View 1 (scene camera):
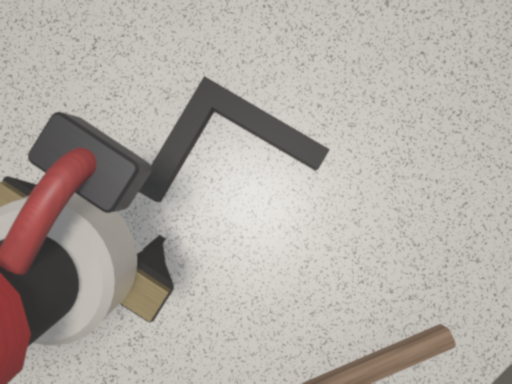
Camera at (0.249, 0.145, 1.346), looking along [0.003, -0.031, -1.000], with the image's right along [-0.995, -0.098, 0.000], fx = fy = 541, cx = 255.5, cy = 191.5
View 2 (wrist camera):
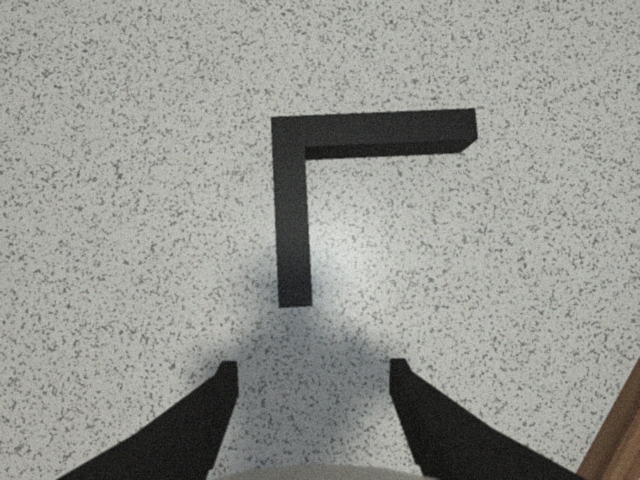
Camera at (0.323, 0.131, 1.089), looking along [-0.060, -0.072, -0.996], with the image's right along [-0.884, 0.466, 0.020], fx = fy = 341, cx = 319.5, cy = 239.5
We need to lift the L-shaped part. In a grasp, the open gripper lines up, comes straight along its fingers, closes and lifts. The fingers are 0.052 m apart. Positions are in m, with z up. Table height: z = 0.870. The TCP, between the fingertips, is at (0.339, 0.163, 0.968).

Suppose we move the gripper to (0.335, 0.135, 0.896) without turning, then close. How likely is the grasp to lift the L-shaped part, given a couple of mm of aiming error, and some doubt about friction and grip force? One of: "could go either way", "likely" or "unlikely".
could go either way
